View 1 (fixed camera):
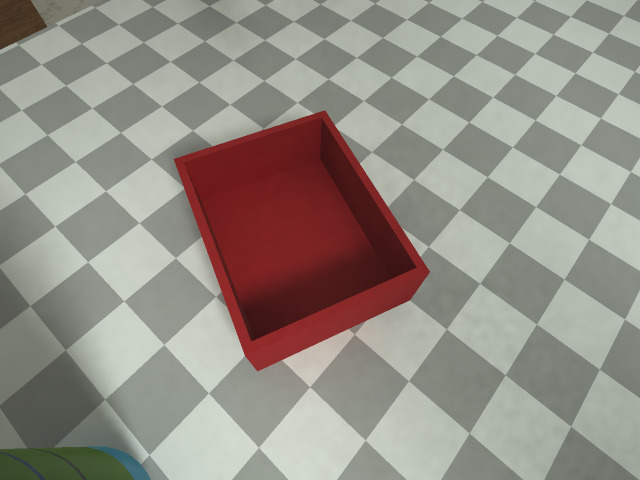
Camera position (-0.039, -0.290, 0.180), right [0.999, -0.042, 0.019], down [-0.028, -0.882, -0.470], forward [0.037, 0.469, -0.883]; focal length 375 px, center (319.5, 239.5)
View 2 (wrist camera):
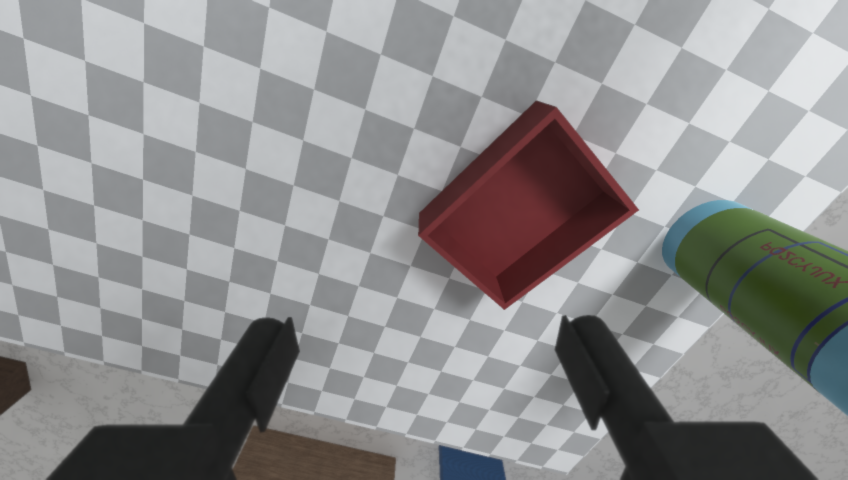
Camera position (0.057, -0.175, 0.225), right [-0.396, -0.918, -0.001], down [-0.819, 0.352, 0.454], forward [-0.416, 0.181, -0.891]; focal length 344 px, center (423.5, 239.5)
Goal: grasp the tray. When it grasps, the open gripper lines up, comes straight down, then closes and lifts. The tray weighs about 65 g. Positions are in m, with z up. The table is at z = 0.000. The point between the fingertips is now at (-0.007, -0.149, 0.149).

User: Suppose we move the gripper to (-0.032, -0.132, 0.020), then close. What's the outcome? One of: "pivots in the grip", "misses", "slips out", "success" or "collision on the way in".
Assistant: success
